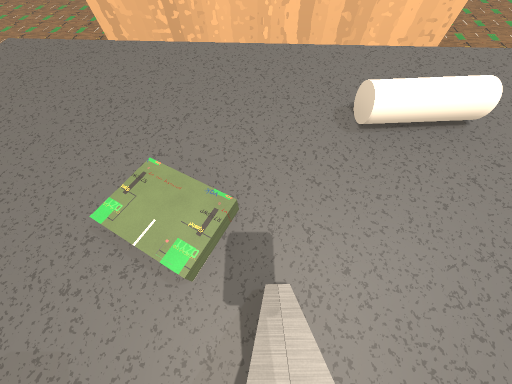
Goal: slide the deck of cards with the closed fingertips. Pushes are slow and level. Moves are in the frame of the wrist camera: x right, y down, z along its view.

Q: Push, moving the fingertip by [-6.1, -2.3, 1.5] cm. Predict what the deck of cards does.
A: It slides, and turns clockwise by about 10° (seen from above).

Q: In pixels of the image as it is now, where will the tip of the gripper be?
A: [186, 246]

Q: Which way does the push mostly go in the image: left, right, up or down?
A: left

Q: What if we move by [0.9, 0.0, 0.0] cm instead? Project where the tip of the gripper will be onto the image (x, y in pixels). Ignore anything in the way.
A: [292, 290]

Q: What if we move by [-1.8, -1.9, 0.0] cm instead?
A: [248, 260]
